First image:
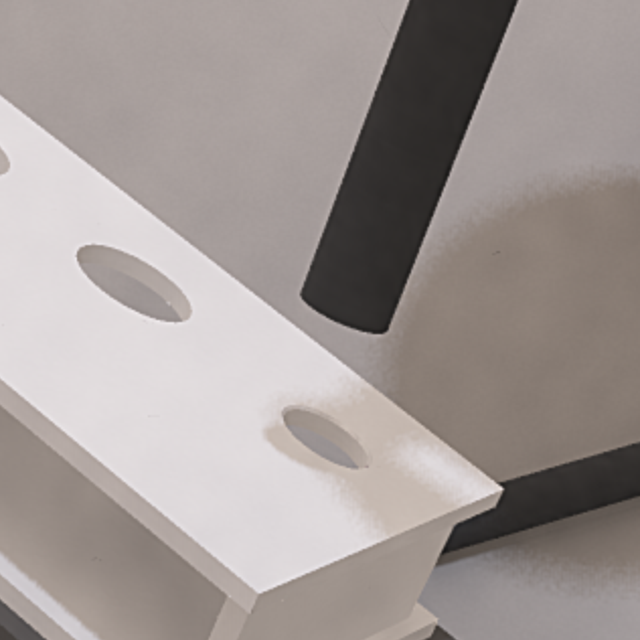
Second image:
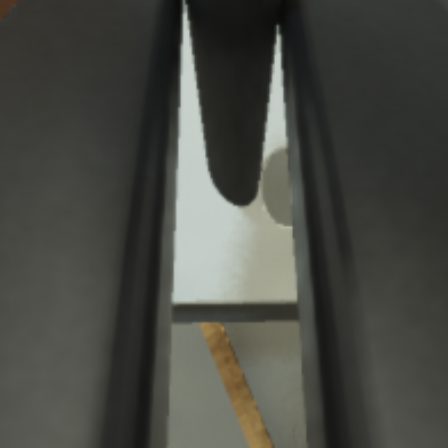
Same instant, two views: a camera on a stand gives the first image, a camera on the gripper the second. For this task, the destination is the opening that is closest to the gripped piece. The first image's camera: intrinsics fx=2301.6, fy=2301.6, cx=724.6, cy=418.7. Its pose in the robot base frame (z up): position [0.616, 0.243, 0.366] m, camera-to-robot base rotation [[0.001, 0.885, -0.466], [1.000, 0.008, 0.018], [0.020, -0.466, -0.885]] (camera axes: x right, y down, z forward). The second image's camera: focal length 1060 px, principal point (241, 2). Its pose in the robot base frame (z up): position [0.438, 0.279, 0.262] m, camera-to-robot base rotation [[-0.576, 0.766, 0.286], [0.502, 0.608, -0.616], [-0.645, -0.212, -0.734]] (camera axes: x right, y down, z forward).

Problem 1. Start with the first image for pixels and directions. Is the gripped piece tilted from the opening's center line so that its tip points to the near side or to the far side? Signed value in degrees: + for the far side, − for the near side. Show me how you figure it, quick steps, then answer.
If it were straight, the gripped piece would be seen about 63° from end-on
It's seen about 64° from end-on
Its rear end leans 64 - 63 = 1° to the far side, so its tip points to the near side
So: -1

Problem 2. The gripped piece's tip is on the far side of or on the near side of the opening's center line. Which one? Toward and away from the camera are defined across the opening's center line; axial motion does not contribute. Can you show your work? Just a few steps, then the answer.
Tip at (344, 311), opening at (327, 436)
Gap along the axis ≈ 18.7 mm
Pushed straight in, it lands at (282, 452)
Its miss has a component of 32.5 px to the near side
Scale that way ≈ 4.7 px/mm
Offset = 32.5 / 4.7 = 6.9 mm
So: near side

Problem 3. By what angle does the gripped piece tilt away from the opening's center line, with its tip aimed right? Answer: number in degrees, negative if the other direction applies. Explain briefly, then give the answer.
Tip at (344, 311)
30 mm back along its center line: (441, 57)
If it were straight, that would be at (452, 64)
The difference has a component of 13.0 px left
At about 10.27 px/mm, that's 13.0 / 10.27 = 1.3 mm
Its rear end leans asin(1.3 / 30) = 2° that way, so its tip points right
So: 2

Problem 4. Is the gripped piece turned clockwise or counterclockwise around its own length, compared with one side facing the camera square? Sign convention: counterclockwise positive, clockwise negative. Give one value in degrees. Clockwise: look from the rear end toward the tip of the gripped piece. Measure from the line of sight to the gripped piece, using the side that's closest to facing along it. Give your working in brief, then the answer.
Across its tip, its midline runs from (301, 291) to (386, 331)
Square to the camera, that would run from (299, 294) to (388, 328)
So it's rolled about 10° clockwise
So: -10

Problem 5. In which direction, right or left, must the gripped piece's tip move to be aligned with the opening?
right

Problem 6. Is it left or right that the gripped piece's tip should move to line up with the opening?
right

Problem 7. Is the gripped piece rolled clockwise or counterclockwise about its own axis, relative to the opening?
counterclockwise

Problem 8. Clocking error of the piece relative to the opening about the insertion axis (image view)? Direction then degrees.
CCW 21 deg

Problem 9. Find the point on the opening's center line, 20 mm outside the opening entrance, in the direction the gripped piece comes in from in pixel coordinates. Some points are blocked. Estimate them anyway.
(393, 289)

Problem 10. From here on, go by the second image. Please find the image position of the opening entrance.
(287, 186)

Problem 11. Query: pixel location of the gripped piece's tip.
(233, 169)

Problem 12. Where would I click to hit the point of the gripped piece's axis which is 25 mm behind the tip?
(232, 124)

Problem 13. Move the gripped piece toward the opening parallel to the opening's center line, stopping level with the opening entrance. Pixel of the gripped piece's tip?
(233, 187)

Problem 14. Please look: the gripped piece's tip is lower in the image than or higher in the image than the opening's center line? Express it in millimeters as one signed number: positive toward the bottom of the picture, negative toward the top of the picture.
0.2

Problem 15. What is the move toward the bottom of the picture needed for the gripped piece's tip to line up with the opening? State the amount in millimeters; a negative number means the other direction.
-0.2
